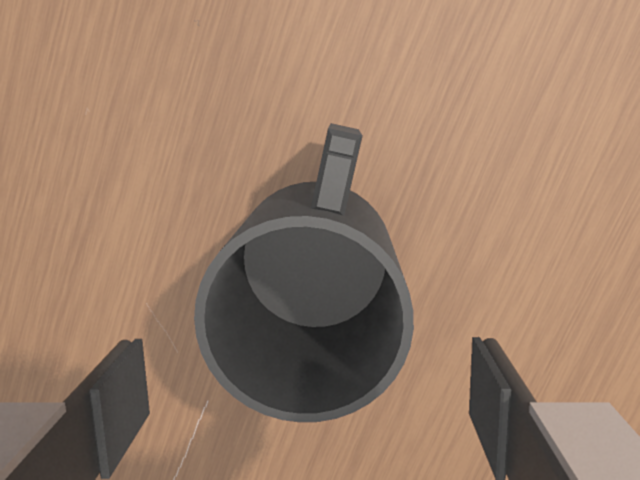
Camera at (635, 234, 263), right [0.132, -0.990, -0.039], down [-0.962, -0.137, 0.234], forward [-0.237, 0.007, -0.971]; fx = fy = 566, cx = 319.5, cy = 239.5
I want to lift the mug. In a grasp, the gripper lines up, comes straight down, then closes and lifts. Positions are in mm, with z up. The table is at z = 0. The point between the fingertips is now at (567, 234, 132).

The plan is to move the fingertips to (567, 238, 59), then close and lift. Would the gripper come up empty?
No.

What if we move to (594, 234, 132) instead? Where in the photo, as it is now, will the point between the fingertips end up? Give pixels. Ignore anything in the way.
(320, 276)

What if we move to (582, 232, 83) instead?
(327, 267)

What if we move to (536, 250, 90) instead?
(253, 396)

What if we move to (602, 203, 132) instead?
(452, 263)
